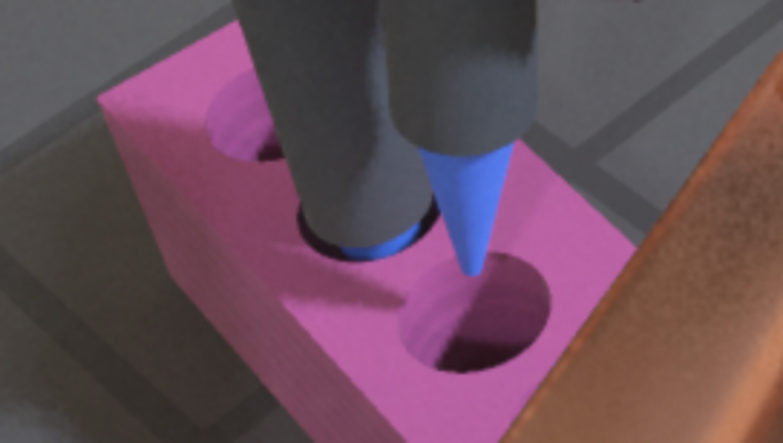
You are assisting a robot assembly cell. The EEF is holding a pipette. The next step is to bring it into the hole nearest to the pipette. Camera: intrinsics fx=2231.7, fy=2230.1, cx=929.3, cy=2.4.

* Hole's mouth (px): [474, 311]
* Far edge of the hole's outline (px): [459, 255]
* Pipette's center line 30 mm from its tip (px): [461, 26]
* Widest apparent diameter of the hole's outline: 158 px
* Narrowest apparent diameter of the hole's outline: 117 px
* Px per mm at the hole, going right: 10.9
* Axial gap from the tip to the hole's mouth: 7.5 mm
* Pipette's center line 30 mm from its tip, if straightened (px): [409, 37]
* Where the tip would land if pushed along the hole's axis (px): [485, 319]
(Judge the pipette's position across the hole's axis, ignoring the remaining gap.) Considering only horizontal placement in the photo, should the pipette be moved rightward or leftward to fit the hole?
It should be moved leftward.
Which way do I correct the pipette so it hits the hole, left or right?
left
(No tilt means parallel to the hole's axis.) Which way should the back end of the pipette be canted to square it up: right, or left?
It should be canted left.
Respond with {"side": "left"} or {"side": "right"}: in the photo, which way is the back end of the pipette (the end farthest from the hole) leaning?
{"side": "right"}
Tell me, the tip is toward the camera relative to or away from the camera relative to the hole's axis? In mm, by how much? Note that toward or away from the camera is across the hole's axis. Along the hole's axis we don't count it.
Toward, 1.3 mm
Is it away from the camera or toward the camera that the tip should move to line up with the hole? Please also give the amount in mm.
Away, 1.3 mm
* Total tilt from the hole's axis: 8°
